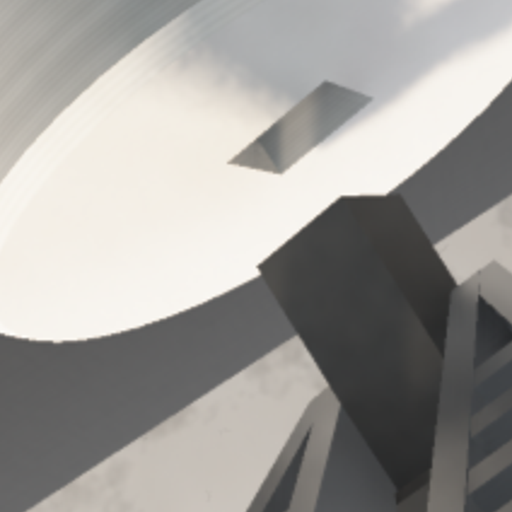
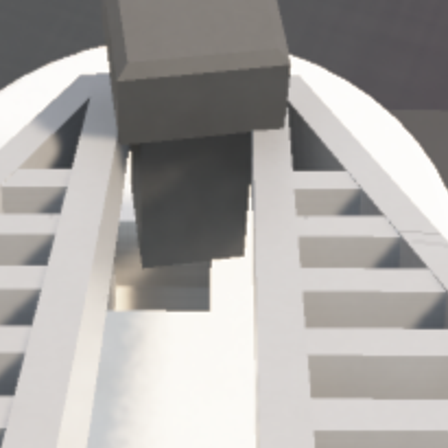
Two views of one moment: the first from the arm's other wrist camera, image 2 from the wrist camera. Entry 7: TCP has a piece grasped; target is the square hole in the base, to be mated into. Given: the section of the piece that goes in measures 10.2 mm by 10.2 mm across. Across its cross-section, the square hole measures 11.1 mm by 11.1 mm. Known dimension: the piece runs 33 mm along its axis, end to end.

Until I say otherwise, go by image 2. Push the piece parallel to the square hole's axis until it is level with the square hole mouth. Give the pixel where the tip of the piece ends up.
(188, 263)
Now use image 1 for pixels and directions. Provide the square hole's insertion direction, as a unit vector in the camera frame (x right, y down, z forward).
[-0.56, -0.81, 0.17]
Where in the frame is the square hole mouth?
(302, 129)
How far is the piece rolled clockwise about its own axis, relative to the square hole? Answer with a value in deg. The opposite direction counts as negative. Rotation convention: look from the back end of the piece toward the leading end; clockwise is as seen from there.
-9.3
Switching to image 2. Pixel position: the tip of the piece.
(186, 219)
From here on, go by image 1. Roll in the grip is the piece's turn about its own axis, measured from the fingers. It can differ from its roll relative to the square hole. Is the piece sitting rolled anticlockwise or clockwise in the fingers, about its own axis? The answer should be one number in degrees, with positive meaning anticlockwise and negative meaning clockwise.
9.3
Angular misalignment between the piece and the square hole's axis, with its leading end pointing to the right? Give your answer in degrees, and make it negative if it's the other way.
2.1
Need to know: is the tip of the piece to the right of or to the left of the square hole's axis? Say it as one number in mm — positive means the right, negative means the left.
-2.9
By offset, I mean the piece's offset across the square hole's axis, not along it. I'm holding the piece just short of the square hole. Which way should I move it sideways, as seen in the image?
Right.
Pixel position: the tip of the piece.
(329, 229)
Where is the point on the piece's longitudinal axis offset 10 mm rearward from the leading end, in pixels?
(390, 326)
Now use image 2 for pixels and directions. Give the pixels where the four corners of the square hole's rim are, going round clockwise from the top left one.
(109, 220), (212, 221), (210, 311), (103, 310)
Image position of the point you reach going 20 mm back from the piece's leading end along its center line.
(190, 96)
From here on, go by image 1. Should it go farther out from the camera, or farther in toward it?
Farther in toward the camera, 1.0 mm.
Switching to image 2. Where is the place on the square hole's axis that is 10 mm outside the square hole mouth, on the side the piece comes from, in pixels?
(155, 211)
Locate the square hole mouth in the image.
(158, 265)
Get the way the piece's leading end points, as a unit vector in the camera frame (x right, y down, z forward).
[-0.04, 0.62, 0.79]
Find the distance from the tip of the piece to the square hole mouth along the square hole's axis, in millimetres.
8.3
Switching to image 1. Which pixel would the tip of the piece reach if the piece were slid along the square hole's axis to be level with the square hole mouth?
(276, 152)
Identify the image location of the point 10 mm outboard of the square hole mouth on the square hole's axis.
(366, 223)
